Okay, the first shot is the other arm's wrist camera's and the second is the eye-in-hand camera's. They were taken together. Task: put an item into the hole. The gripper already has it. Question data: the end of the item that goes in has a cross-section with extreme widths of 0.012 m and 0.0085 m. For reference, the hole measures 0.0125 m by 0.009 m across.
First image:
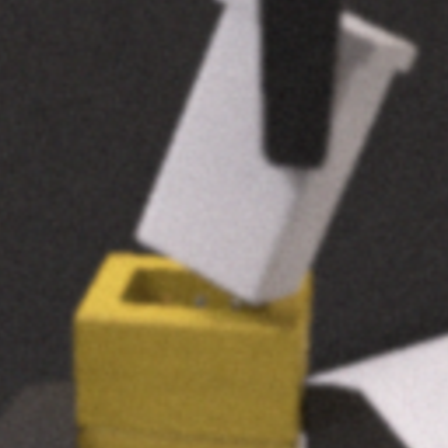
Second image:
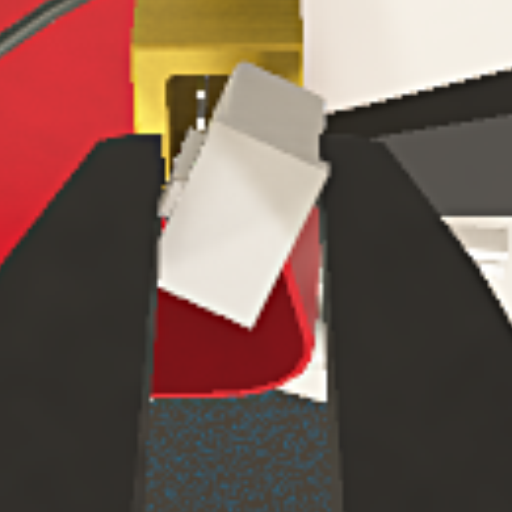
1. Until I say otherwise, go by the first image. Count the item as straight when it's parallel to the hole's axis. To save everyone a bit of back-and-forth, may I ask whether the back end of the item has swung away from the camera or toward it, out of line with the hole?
Away

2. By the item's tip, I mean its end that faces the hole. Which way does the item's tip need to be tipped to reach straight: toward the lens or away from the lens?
Away from the lens, by 3°.

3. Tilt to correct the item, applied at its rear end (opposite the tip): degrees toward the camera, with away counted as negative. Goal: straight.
3°

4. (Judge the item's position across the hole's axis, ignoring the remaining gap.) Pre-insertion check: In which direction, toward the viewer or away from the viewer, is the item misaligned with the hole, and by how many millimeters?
Toward the viewer, 3.5 mm

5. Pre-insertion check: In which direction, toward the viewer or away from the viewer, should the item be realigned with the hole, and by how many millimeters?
Away from the viewer, 3.5 mm

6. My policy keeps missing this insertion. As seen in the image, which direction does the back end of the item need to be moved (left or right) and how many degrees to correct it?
Left, 19 degrees

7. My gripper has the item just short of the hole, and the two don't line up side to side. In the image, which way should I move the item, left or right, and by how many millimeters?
Left, 1.4 mm

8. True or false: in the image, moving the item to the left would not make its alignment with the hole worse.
True

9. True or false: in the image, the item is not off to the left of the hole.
True
